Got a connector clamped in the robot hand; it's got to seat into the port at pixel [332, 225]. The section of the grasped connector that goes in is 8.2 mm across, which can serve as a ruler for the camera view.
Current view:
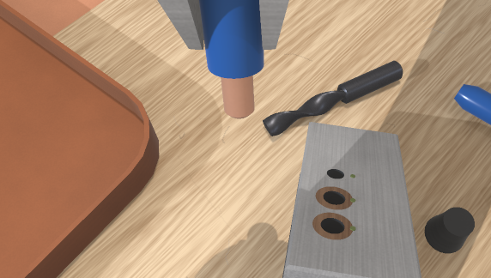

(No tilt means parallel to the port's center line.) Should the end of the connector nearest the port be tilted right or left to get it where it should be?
left
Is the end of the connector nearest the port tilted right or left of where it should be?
right
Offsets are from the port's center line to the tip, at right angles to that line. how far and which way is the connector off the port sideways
32.5 mm left
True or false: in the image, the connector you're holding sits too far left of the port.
True
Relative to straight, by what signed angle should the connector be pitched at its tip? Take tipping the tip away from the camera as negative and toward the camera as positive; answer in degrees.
+7°
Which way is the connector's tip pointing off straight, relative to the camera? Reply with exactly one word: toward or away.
away
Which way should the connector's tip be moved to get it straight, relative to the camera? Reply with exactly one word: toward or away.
toward
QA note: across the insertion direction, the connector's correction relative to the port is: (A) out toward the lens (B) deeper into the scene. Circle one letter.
B
